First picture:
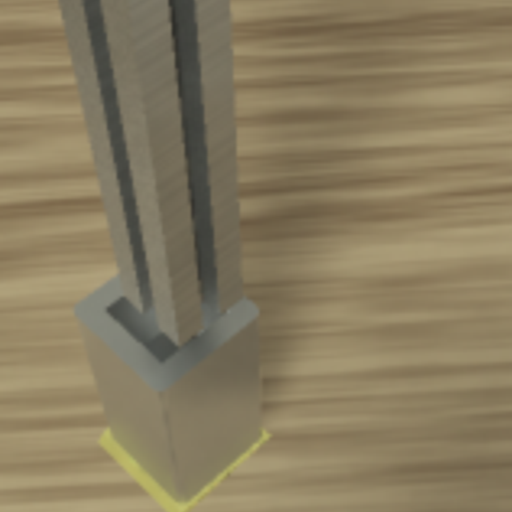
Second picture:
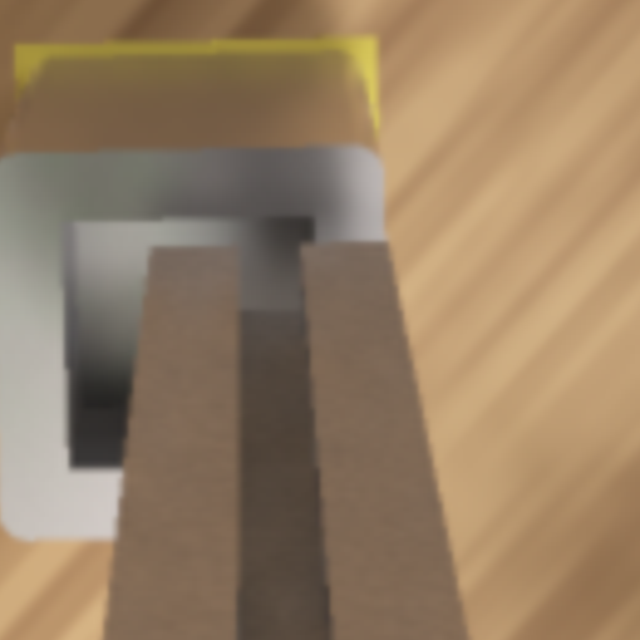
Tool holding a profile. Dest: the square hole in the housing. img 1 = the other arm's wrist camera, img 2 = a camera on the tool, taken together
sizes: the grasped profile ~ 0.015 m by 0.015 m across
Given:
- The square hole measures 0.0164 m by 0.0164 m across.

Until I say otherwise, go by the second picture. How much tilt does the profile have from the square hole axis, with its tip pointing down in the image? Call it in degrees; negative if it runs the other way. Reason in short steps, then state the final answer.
Tip at (272, 361)
50 mm back along its center line: (279, 547)
If it were straight, that would be at (275, 547)
The difference has a component of 0.2 px up in the image
At about 18.87 px/mm, that's 0.2 / 18.87 = 0.0 mm
Its rear end leans asin(0.0 / 50) = 0° that way
Answer: 0

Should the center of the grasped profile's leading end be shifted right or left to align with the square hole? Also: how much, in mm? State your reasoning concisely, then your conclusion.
Tip at (272, 361), square hole at (190, 344)
Gap along the axis ≈ 9.2 mm
Pushed straight in, it lands at (271, 333)
Its miss has a component of 81.0 px right
Scale that way ≈ 15.33 px/mm
Offset = 81.0 / 15.33 = 5.3 mm
Answer: Left, 5.3 mm

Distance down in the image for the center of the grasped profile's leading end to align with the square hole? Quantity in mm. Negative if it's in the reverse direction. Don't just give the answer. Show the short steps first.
Tip at (272, 361), square hole at (190, 344)
Gap along the axis ≈ 9.2 mm
Pushed straight in, it lands at (271, 333)
Its miss has a component of 10.0 px up in the image
Scale that way ≈ 15.07 px/mm
Offset = 10.0 / 15.07 = 0.7 mm
Answer: +0.7

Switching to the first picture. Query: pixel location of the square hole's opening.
(166, 310)

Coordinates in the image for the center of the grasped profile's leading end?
(183, 296)

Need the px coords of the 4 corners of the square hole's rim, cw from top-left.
(104, 309), (170, 260), (228, 311), (161, 363)

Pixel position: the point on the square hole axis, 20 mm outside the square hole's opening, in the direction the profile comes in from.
(155, 243)

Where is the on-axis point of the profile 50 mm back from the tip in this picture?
(155, 80)

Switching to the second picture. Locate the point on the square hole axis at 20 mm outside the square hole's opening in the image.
(185, 406)

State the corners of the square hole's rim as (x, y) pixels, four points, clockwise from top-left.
(60, 222), (313, 216), (319, 464), (68, 470)

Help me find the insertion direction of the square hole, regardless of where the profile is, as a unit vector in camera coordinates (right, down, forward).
[-0.02, -0.14, 0.99]

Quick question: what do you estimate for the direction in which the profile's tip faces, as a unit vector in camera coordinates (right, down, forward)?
[-0.02, -0.14, 0.99]

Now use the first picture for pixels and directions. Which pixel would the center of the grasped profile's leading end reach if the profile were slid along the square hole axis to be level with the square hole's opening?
(187, 325)
